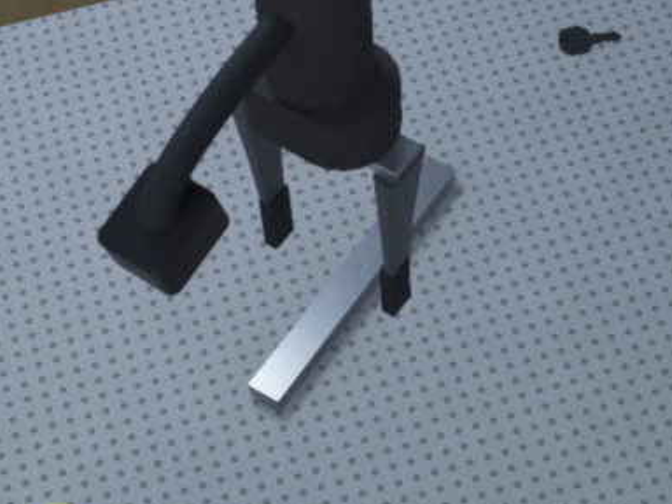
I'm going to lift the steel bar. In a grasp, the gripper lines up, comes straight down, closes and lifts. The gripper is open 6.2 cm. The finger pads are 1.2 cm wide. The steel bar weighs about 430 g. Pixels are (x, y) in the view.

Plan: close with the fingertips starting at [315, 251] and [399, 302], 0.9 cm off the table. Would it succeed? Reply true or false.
true
